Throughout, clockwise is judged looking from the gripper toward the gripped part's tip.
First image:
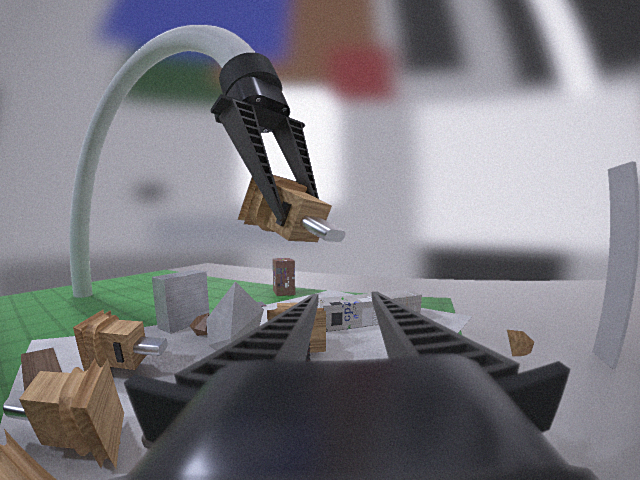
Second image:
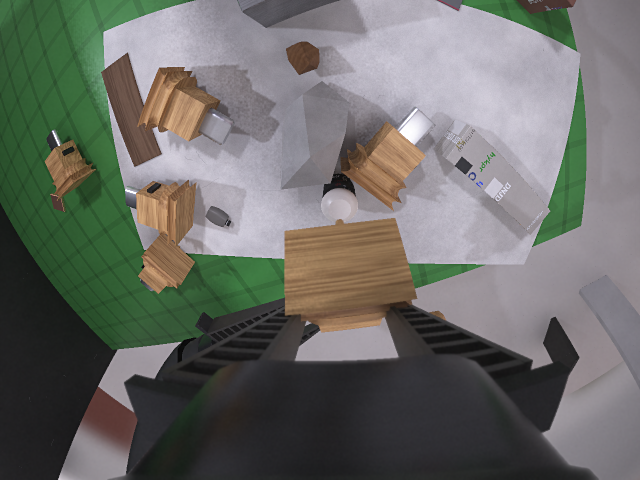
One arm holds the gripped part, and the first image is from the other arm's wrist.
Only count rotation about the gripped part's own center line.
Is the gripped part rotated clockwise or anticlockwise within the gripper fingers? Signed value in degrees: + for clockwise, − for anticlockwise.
-5
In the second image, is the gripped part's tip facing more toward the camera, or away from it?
Away
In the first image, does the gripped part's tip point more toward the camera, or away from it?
Toward
